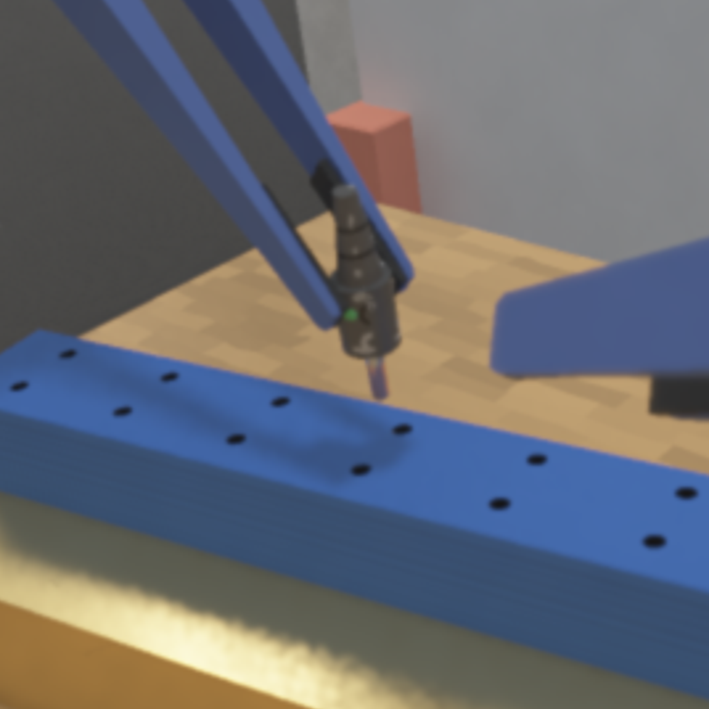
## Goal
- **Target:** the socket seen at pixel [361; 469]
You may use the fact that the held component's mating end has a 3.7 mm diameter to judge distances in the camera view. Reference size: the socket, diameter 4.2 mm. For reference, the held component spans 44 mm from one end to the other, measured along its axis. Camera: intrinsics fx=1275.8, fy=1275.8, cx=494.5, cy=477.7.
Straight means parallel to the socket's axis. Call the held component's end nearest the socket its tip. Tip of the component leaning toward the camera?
No
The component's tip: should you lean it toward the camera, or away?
toward
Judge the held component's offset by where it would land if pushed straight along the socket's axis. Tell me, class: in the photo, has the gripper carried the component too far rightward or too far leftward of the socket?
It has carried it too far rightward.
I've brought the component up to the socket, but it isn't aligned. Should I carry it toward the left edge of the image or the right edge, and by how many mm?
The left edge, 6.2 mm
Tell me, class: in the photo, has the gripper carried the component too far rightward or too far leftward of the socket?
It has carried it too far rightward.
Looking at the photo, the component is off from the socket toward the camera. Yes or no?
No
